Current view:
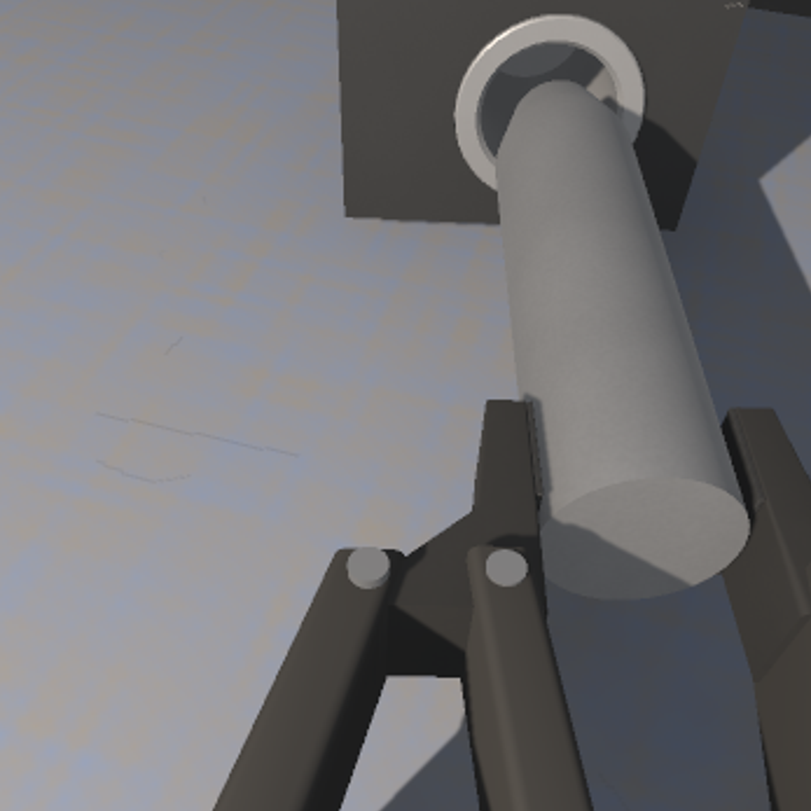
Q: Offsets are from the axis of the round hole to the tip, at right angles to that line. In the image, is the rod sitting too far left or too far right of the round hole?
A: Right
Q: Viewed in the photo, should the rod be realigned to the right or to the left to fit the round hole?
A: Left
